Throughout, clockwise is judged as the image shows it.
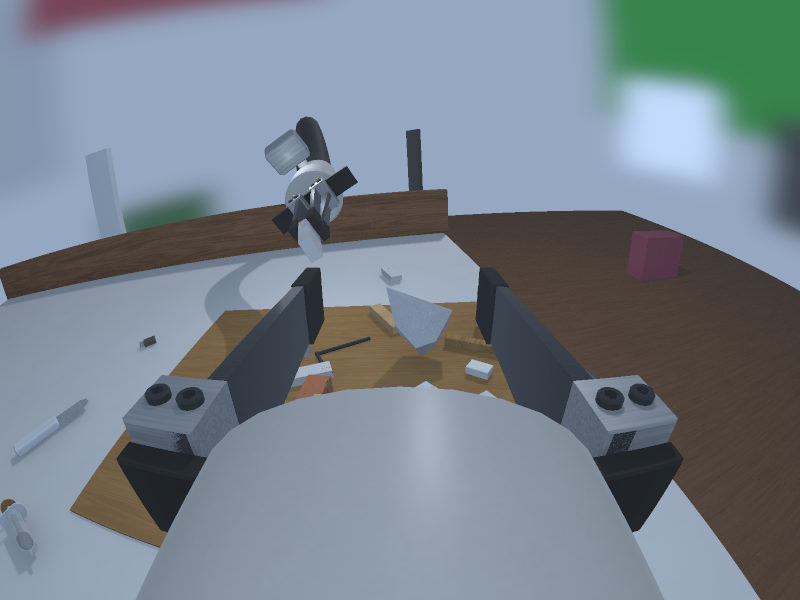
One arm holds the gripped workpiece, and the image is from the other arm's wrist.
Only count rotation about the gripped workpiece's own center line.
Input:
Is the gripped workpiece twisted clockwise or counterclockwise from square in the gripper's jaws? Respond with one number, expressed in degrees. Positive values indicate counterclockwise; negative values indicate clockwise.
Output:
-5

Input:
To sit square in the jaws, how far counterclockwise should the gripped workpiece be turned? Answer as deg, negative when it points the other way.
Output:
5
